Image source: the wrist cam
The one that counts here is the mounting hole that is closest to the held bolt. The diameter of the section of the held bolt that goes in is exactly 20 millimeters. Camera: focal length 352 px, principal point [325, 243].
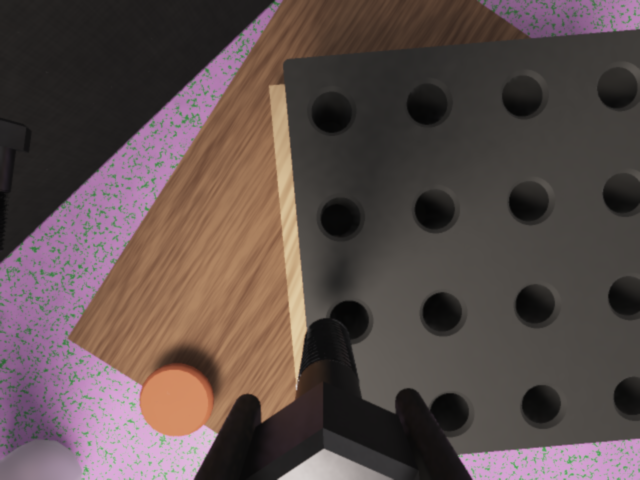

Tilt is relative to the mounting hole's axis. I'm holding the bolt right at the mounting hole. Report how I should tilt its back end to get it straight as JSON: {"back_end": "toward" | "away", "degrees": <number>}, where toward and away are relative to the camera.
{"back_end": "toward", "degrees": 2.3}

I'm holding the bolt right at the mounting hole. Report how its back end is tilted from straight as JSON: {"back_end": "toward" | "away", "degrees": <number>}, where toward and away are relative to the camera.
{"back_end": "away", "degrees": 2.3}

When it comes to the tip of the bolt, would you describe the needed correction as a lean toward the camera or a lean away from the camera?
Away

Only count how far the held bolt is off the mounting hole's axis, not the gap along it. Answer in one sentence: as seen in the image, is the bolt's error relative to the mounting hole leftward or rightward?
Its error is leftward.

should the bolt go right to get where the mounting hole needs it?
yes

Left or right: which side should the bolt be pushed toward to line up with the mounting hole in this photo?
right
